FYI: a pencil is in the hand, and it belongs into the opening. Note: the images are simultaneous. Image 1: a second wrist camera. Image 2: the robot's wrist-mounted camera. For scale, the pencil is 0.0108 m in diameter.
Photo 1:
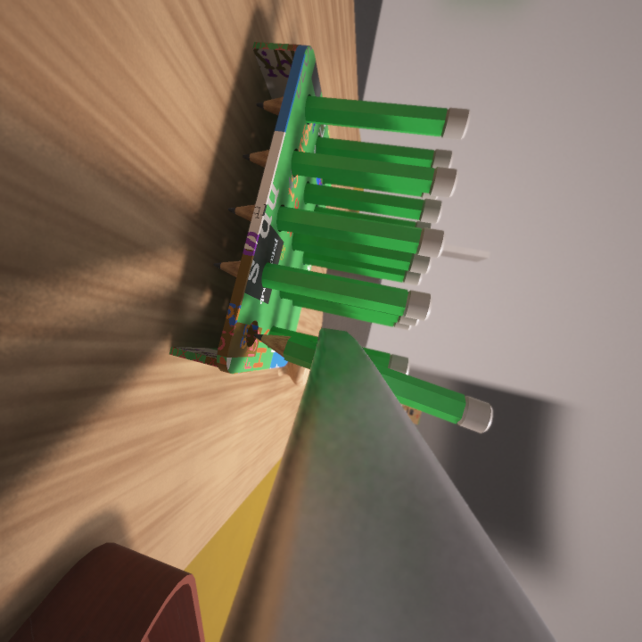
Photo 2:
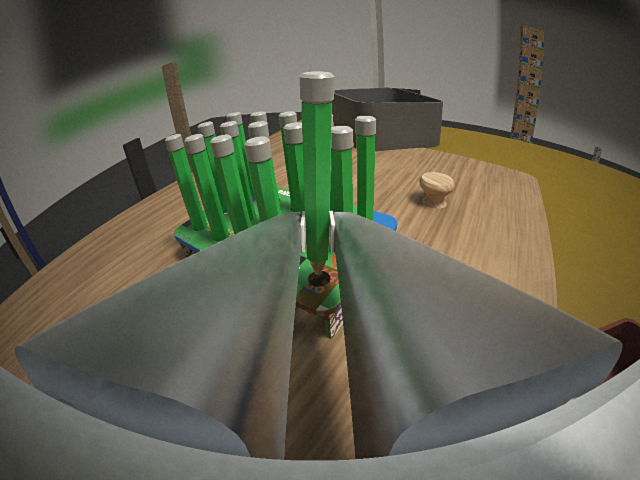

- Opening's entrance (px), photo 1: (252, 333)
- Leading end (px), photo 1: (254, 335)
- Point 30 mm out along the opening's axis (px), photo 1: (320, 350)
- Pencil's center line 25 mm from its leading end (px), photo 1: (309, 355)
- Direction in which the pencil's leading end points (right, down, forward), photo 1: [-0.93, -0.31, 0.21]
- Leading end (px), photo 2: (318, 278)
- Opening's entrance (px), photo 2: (319, 278)
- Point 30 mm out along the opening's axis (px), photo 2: (314, 229)
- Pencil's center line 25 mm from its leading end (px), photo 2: (317, 239)
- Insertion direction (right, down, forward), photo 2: [0.07, 0.80, 0.60]
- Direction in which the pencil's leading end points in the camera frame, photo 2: [0.00, 0.75, 0.66]
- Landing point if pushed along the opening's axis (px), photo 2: (318, 280)
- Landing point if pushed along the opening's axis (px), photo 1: (251, 334)
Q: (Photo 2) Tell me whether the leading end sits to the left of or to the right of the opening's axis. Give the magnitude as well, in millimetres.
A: Left, 1 mm
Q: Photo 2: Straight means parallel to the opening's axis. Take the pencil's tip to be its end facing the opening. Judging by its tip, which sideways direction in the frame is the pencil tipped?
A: Left
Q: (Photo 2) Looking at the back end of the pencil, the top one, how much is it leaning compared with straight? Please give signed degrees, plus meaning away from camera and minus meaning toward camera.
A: -5°
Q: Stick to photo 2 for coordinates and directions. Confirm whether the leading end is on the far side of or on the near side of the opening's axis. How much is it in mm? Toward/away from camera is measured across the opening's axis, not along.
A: Near side, 1 mm
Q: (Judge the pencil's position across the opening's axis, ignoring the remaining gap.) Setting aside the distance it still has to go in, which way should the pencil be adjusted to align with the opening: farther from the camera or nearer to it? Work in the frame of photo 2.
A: Farther
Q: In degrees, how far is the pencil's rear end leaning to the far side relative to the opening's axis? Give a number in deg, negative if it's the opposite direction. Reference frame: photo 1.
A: -1
